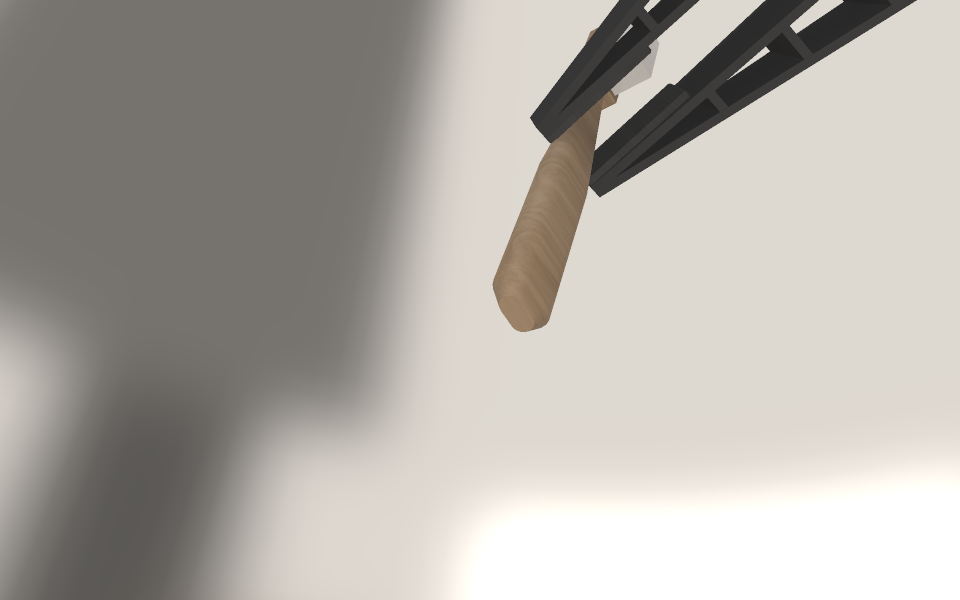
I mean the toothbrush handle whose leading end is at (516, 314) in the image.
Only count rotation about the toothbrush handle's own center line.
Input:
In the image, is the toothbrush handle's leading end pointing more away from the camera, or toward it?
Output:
toward

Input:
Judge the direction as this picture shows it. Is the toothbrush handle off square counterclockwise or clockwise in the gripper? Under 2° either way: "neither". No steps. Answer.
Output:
clockwise

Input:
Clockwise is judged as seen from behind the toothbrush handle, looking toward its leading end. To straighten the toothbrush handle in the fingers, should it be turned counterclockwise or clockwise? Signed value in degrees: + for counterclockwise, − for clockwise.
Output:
-11

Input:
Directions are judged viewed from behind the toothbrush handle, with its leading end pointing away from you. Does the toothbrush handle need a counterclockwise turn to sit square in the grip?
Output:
no
